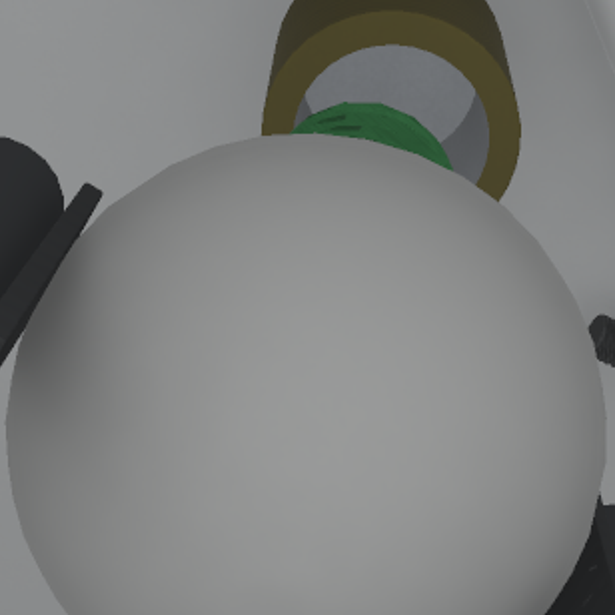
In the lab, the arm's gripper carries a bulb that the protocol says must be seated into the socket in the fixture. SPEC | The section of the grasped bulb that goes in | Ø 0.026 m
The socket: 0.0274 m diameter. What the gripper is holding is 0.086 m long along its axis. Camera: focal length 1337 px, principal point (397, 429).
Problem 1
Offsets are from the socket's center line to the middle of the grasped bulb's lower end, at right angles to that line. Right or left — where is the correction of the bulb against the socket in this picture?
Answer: Right
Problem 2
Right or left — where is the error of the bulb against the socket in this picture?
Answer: Left
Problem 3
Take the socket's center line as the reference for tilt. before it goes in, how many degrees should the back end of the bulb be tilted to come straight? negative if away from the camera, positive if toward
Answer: -2°
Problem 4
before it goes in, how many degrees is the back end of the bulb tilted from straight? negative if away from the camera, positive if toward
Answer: +2°
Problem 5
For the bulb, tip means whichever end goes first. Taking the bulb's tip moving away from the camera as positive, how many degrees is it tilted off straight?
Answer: 2°
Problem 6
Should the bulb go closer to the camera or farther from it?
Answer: Closer
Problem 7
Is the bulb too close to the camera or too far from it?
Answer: Too far
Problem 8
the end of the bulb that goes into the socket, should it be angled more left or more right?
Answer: left
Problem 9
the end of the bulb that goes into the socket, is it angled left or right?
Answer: right
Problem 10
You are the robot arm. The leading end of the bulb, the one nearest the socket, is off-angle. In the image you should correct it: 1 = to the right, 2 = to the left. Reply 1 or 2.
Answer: 2
